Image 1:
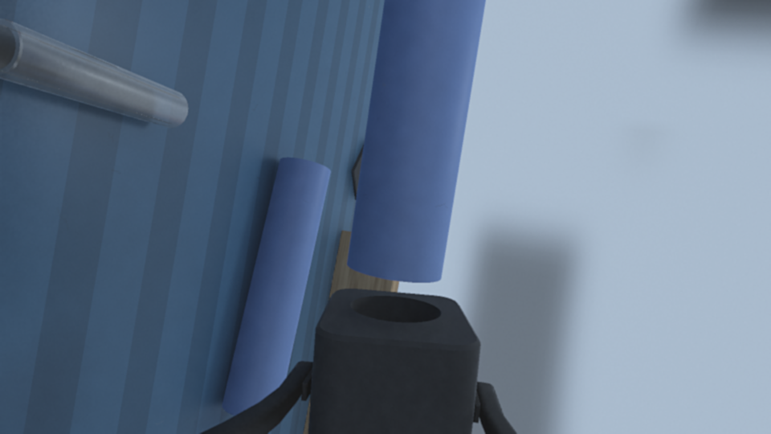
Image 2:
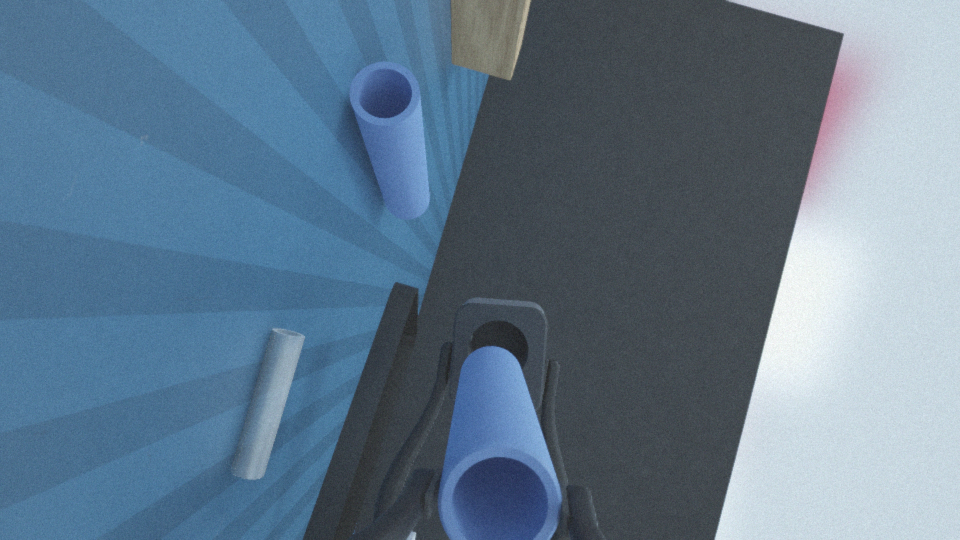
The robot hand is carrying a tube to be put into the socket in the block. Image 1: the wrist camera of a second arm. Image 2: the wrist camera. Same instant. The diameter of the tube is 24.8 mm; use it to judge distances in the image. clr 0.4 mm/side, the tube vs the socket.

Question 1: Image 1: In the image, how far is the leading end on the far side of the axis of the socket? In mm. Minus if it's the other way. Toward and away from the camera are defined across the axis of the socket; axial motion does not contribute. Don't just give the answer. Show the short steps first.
Leading end at (393, 270), socket at (395, 307)
Gap along the axis ≈ 12.4 mm
Pushed straight in, it lands at (390, 316)
Its miss has a component of 9.2 px to the near side
Scale that way ≈ 1.06 px/mm
Offset = 9.2 / 1.06 = 8.7 mm
=> -8.7
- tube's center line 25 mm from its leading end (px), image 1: (408, 175)
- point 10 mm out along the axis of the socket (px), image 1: (398, 273)
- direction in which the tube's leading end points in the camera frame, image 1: [-0.15, 0.99, 0.08]
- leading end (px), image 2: (491, 376)
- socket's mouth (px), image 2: (498, 350)
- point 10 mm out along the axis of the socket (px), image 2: (497, 354)
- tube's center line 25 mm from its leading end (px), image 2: (492, 392)
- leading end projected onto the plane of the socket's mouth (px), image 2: (492, 370)
